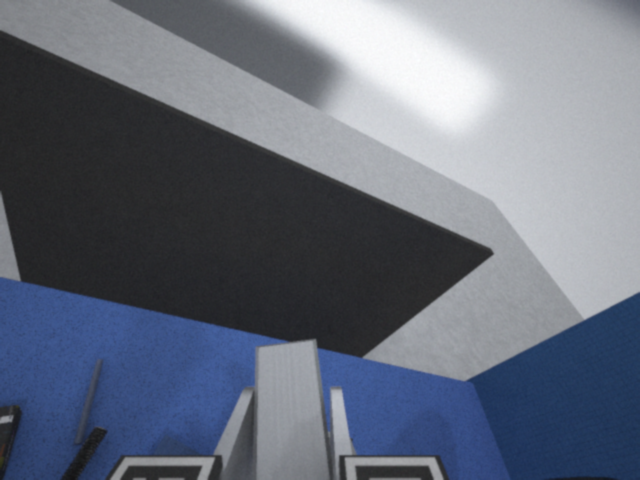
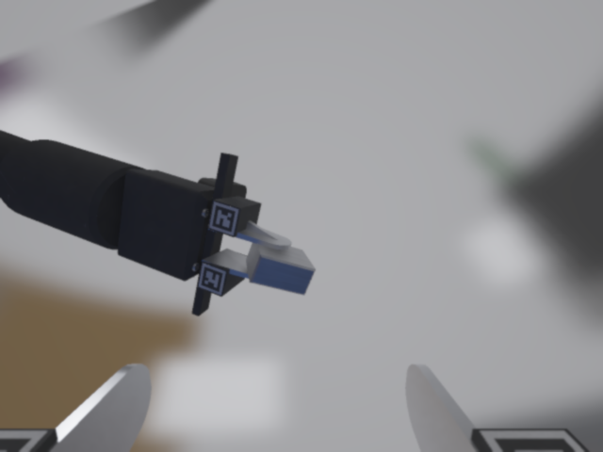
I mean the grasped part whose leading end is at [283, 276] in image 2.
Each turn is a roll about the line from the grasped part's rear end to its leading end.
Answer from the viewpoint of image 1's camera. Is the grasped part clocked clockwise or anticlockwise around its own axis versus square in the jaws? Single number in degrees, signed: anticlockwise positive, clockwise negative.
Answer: 7
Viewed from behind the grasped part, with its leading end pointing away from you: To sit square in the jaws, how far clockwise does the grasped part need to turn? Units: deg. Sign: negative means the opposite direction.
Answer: 7
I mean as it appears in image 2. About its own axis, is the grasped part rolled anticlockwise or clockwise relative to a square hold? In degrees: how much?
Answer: clockwise, 7°
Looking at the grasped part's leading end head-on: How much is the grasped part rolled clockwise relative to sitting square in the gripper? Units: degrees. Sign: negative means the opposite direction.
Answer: 7
